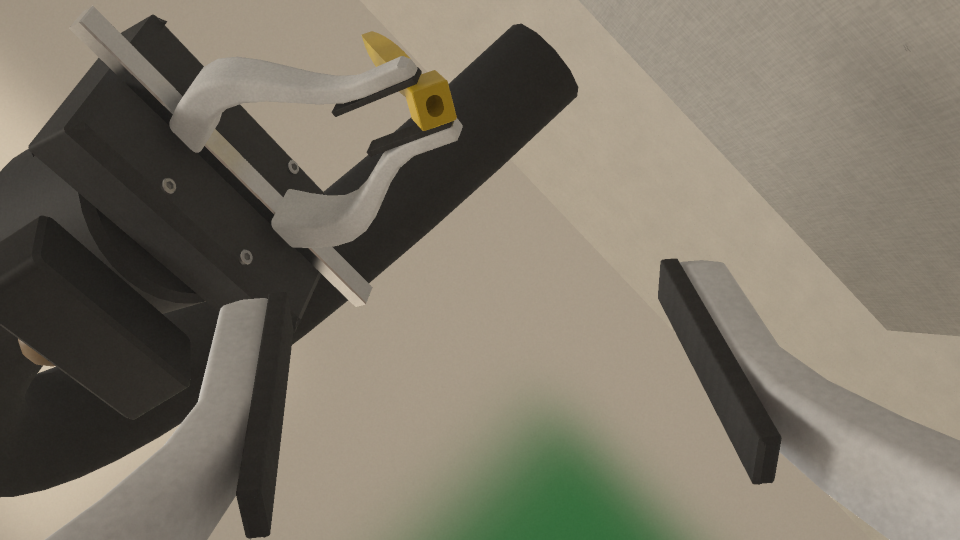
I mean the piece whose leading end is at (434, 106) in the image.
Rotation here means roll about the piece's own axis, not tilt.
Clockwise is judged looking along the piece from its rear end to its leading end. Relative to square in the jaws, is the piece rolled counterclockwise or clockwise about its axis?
counterclockwise
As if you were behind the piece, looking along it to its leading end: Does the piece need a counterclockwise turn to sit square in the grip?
no
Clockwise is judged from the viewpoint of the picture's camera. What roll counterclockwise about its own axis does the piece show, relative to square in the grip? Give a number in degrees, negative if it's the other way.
-22
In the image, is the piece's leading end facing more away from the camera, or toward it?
toward
